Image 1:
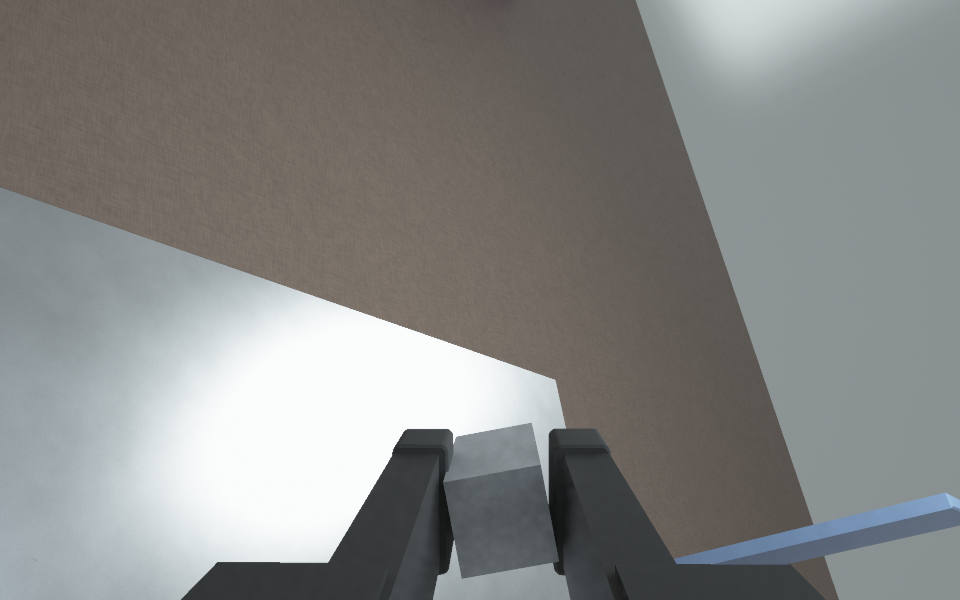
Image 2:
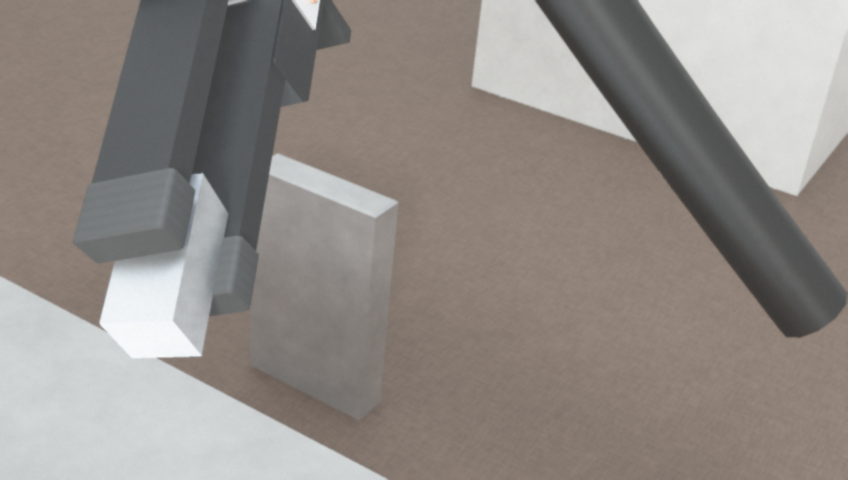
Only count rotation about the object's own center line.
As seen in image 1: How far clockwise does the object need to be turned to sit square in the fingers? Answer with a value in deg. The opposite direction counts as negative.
10
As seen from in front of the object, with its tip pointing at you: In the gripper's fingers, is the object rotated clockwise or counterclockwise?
Clockwise
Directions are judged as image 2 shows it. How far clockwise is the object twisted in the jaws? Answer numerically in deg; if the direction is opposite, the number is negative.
10
